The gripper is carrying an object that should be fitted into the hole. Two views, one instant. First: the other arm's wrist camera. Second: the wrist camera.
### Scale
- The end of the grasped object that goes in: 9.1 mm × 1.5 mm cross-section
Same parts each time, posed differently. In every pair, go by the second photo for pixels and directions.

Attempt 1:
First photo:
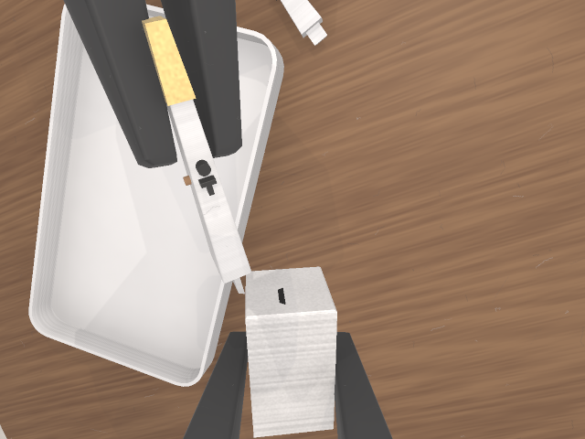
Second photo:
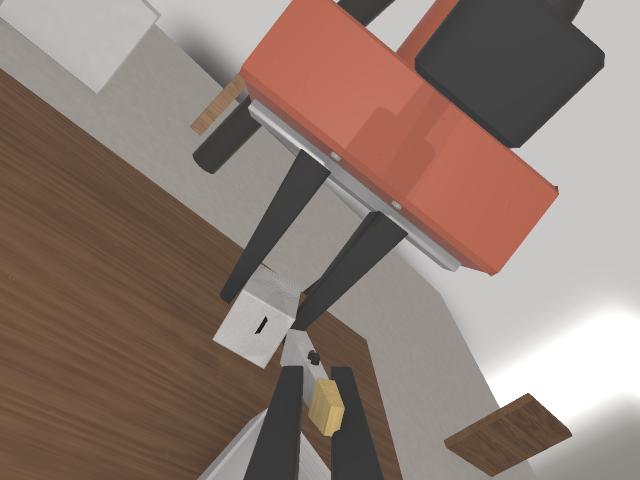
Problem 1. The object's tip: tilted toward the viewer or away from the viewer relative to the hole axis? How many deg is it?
away, 11°

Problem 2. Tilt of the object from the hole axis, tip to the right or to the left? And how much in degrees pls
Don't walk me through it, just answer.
left, 12°

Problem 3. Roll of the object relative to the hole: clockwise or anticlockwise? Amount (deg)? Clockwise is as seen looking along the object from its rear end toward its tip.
anticlockwise, 17°

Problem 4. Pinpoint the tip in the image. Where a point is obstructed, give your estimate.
x=289, y=341

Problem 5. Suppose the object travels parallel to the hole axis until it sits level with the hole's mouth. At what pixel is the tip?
x=291, y=334

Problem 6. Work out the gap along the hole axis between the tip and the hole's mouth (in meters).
0.0066 m

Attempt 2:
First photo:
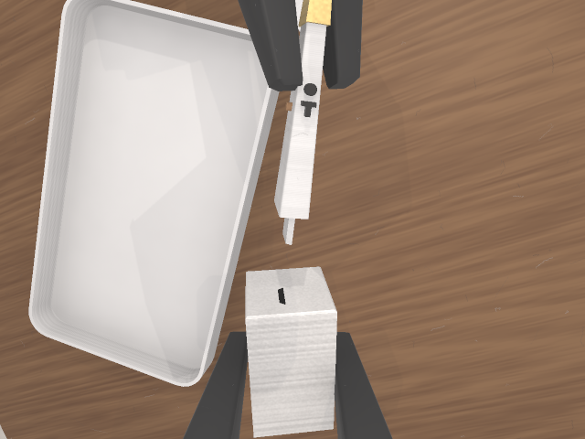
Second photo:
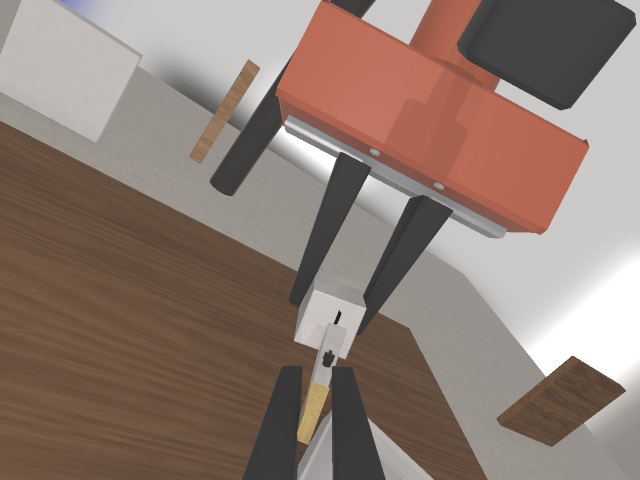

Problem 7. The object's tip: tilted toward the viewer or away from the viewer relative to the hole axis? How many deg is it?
away, 3°

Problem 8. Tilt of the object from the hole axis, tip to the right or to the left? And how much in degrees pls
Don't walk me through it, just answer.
right, 7°

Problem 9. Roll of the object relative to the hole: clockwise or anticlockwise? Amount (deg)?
anticlockwise, 2°

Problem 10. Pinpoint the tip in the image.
x=334, y=333

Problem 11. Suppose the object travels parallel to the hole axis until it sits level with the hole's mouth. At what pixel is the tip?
x=333, y=317

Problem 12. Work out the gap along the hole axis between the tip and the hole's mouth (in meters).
0.0190 m

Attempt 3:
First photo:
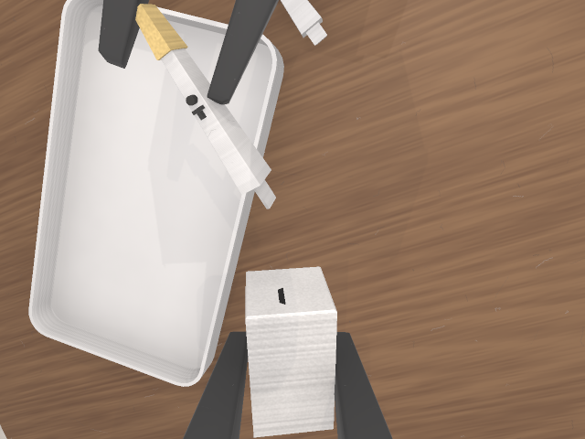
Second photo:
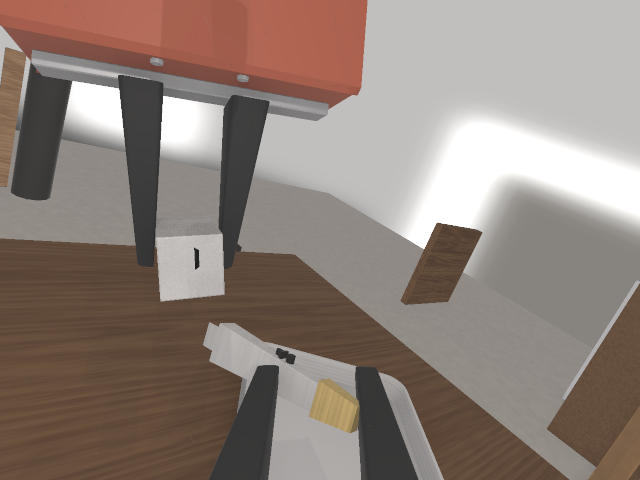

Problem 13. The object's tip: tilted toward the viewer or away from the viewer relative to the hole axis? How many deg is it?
toward, 11°

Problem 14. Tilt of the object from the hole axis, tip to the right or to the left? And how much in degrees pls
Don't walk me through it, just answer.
left, 28°

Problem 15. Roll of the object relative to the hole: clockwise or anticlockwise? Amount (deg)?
clockwise, 20°

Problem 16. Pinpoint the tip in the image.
x=207, y=333

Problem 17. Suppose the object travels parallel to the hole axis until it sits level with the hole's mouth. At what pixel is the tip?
x=201, y=312

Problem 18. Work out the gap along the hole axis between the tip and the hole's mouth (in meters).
0.0213 m

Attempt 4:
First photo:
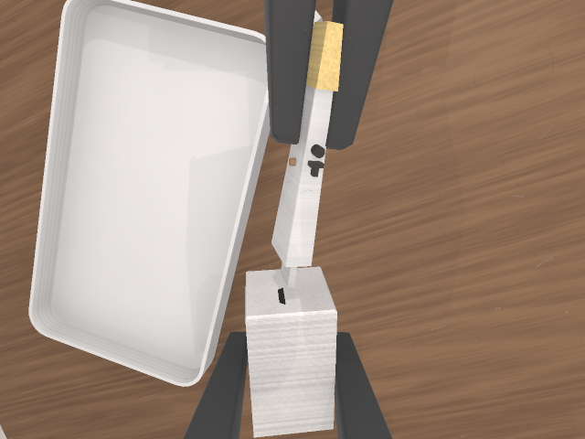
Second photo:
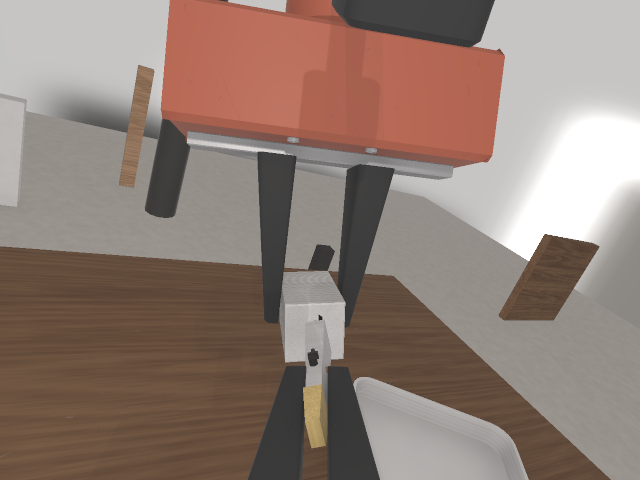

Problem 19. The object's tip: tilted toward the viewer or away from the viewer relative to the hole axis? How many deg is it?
away, 6°

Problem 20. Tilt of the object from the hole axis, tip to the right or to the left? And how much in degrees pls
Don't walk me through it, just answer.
right, 8°

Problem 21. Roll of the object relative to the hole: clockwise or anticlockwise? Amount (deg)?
anticlockwise, 13°

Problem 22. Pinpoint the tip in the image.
x=318, y=329

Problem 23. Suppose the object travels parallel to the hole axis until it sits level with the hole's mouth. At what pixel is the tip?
x=316, y=323

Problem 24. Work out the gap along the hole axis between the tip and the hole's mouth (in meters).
0.0057 m

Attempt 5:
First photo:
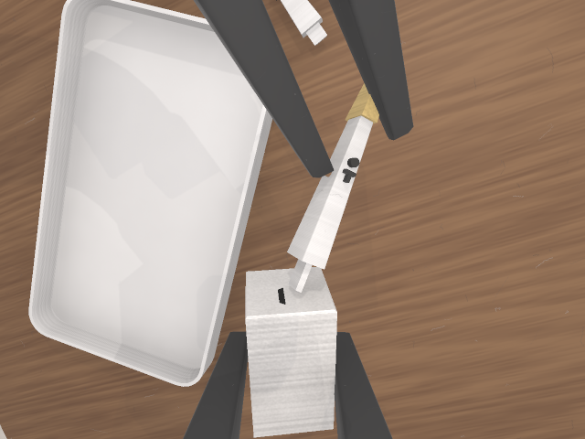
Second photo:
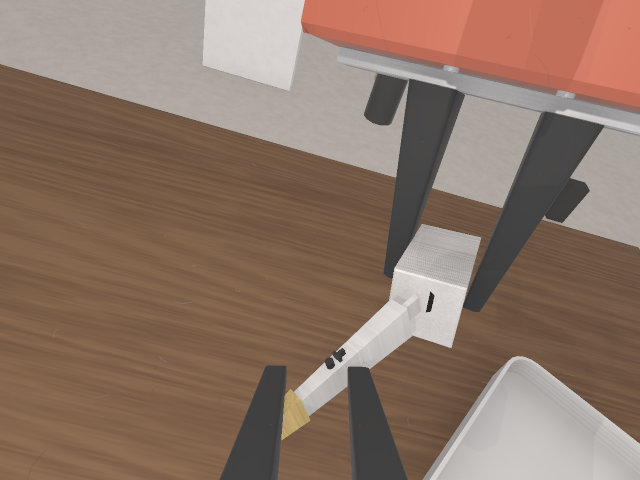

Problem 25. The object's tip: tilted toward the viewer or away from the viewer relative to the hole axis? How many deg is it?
toward, 24°

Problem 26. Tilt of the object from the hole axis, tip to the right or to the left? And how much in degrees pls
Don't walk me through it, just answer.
right, 22°

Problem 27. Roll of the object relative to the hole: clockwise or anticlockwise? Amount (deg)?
anticlockwise, 9°

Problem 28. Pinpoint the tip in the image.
x=418, y=303

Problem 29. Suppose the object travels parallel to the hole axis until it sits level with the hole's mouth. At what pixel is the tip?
x=419, y=300

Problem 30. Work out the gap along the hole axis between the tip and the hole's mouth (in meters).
0.0023 m

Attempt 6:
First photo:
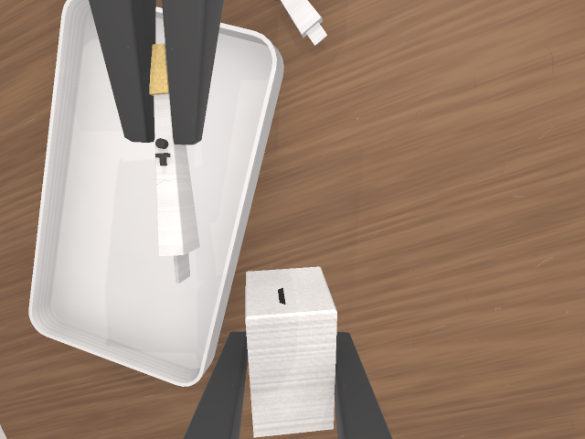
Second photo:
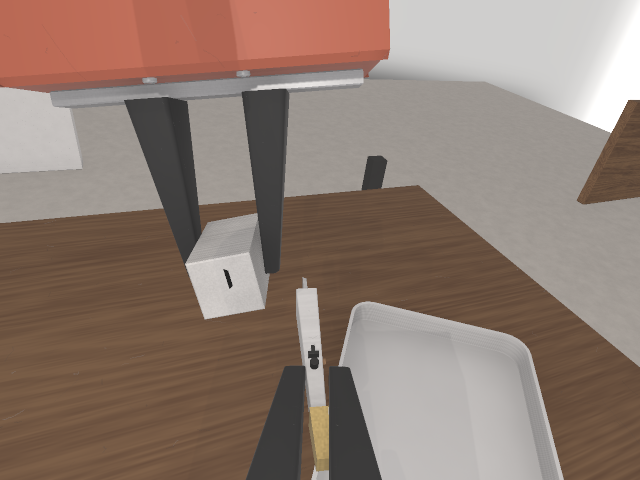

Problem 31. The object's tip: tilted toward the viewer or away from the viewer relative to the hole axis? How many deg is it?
toward, 15°

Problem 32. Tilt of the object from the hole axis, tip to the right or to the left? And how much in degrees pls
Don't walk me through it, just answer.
left, 6°

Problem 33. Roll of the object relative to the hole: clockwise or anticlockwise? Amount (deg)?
clockwise, 11°

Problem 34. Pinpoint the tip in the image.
x=304, y=284

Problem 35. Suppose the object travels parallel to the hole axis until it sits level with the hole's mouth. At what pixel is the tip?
x=304, y=279

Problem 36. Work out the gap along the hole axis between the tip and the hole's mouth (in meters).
0.0041 m
